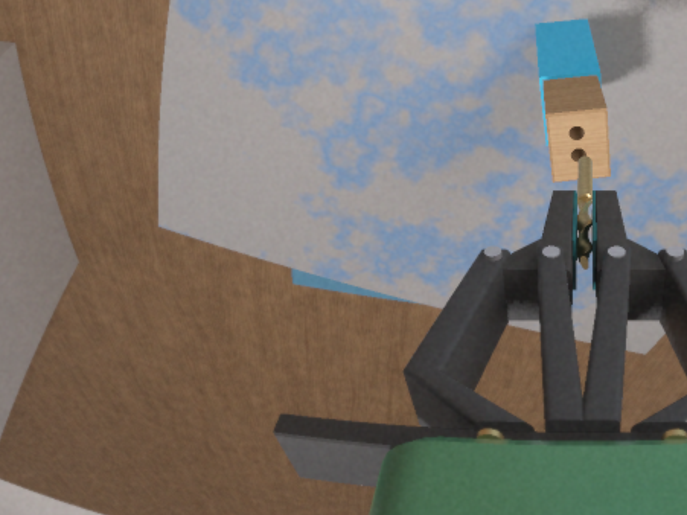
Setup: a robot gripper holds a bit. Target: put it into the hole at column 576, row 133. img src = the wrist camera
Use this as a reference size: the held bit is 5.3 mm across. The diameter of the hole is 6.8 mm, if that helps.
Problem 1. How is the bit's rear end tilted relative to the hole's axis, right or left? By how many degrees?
left, 5 deg
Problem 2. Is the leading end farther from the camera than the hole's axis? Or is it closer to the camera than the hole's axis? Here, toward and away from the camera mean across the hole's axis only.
closer
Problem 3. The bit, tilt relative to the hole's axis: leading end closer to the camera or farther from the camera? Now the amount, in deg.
farther, 1 deg
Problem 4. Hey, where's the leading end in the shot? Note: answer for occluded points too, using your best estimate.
[585, 161]
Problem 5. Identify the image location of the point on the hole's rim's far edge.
[578, 140]
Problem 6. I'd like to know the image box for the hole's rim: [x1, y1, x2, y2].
[568, 126, 584, 140]
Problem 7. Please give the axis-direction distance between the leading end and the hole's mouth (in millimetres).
38 mm
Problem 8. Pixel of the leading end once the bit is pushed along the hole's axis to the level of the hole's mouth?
[577, 118]
